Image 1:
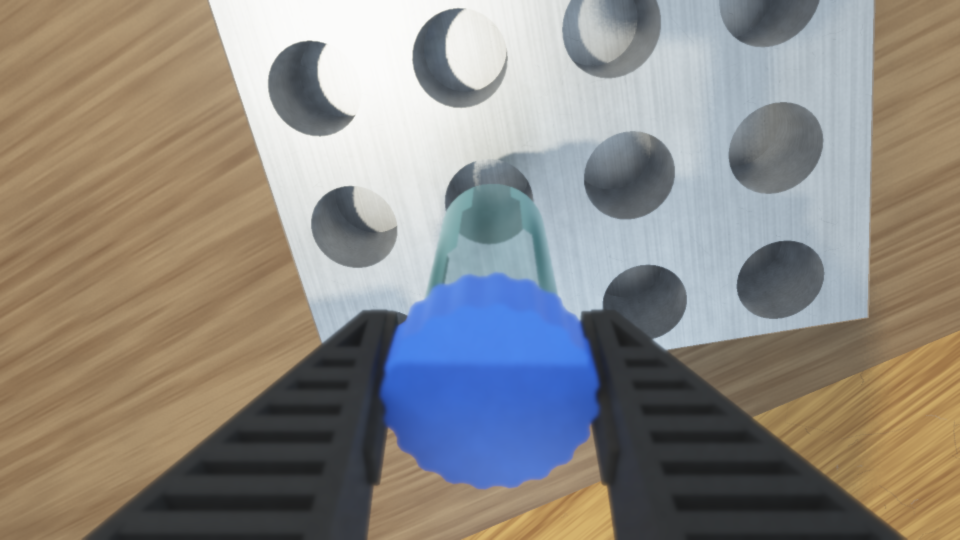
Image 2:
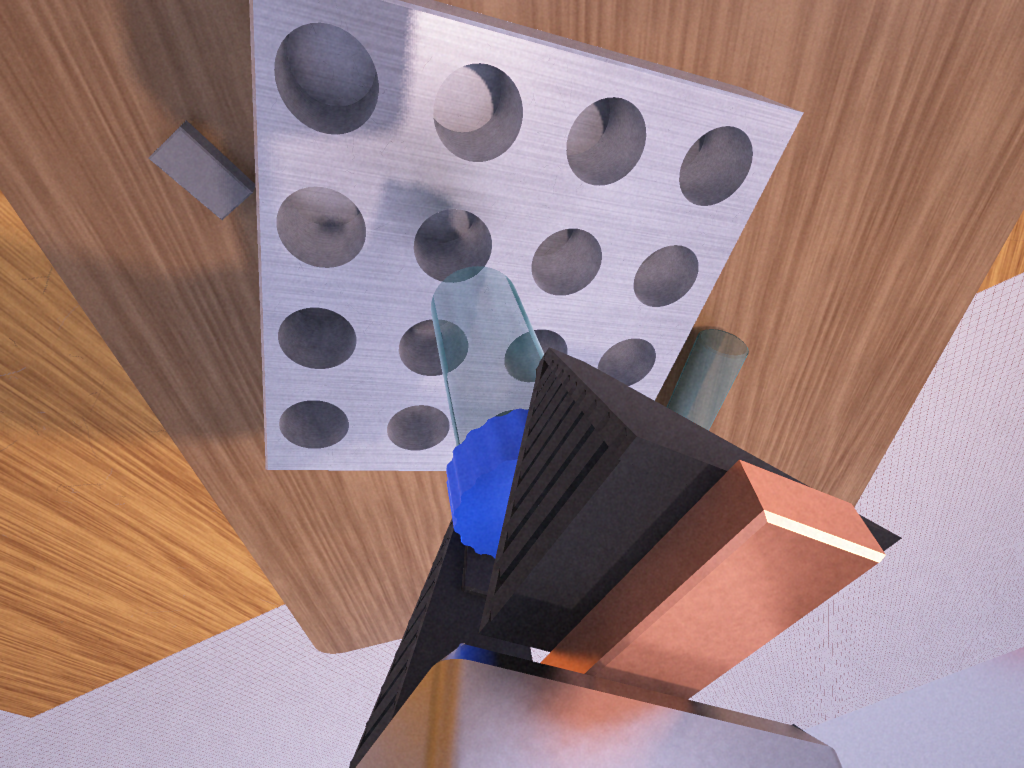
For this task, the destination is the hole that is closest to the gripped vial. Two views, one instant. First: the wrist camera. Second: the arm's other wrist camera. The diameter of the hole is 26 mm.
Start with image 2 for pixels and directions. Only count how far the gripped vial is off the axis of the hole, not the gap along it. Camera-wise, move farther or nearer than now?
Nearer

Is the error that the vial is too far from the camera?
Yes

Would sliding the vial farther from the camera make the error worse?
Yes

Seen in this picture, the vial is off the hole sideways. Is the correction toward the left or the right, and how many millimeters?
Toward the left, 1 mm

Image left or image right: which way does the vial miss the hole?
Image right
